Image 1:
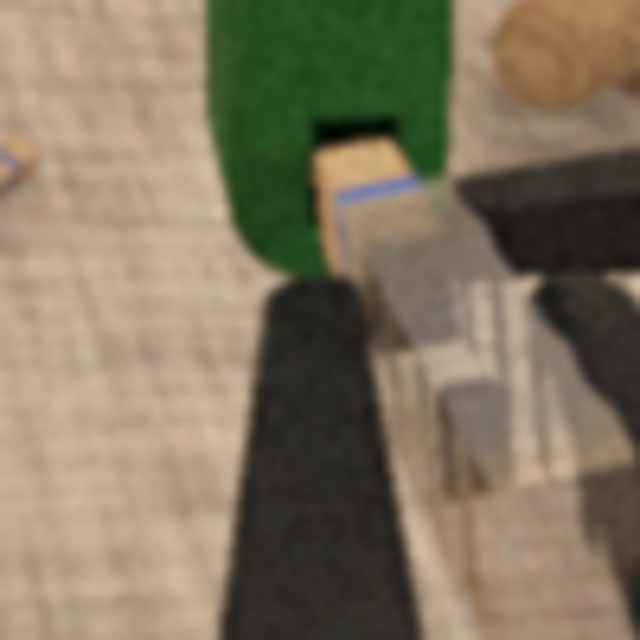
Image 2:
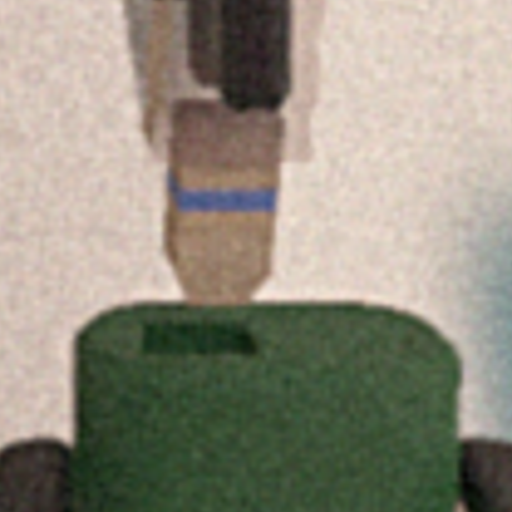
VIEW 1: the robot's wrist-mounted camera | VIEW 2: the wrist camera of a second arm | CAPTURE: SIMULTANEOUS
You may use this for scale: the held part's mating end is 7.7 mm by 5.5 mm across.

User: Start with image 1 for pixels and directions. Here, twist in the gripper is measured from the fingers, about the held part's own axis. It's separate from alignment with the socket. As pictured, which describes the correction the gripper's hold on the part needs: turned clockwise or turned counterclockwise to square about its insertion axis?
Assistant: It needs to be turned clockwise.

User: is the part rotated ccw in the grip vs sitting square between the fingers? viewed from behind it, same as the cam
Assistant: yes

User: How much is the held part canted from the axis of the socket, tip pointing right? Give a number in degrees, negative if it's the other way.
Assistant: -5.5

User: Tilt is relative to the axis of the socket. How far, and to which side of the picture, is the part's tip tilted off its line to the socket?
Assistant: 5.5° to the left

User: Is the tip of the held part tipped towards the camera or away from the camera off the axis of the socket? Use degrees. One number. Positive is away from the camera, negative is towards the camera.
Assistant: 0.9

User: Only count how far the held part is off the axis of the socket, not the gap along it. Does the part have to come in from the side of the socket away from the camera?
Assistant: No

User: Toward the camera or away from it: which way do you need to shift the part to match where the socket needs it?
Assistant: Away

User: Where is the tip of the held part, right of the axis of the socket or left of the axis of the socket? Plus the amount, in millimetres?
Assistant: 0.8 mm left

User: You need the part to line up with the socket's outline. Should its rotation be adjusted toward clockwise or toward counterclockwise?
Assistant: It should be adjusted toward clockwise.

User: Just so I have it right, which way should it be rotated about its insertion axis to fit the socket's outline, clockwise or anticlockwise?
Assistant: Clockwise
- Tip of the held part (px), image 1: (346, 177)
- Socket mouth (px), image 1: (356, 173)
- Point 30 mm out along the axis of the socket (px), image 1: (460, 447)
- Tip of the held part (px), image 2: (212, 297)
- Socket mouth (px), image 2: (197, 336)
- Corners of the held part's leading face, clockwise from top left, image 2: (180, 288), (235, 288), (246, 305), (189, 306)
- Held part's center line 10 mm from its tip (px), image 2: (221, 178)
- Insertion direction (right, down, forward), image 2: [0.00, 0.99, 0.11]
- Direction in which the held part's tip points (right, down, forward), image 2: [-0.05, 0.98, 0.19]
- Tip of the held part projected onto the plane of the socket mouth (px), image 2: (212, 329)
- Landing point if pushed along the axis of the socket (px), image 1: (339, 157)
